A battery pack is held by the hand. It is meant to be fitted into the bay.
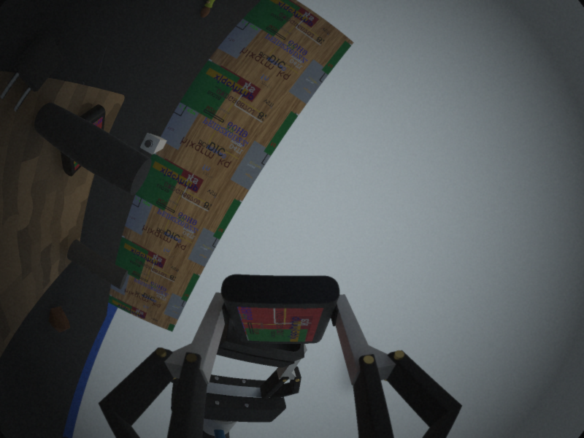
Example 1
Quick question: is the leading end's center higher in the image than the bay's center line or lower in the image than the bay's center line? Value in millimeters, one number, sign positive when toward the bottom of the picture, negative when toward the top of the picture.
2.3
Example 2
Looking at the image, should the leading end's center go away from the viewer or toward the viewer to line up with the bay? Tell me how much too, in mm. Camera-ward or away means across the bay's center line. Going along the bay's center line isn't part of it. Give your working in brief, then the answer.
Leading end at (280, 332), bay at (268, 335)
Gap along the axis ≈ 25.5 mm
Pushed straight in, it lands at (263, 342)
Its miss has a component of 8.0 px toward the viewer
Scale that way ≈ 1.02 px/mm
Offset = 8.0 / 1.02 = 7.8 mm
So: Away, 7.8 mm
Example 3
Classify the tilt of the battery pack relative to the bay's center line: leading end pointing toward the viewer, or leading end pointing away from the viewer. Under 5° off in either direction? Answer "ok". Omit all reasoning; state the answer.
Away
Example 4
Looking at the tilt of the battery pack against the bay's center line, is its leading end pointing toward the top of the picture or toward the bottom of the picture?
Down
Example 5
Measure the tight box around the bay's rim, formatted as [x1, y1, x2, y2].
[232, 317, 300, 351]
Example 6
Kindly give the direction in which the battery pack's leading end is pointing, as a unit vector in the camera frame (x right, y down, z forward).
[-0.05, 0.79, 0.62]
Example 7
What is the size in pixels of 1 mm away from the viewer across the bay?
1.0
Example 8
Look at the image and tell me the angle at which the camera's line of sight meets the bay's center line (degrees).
34°
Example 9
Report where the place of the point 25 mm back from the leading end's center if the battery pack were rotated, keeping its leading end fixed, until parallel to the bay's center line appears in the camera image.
(300, 320)
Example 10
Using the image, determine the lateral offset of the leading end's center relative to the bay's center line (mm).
8.2 mm
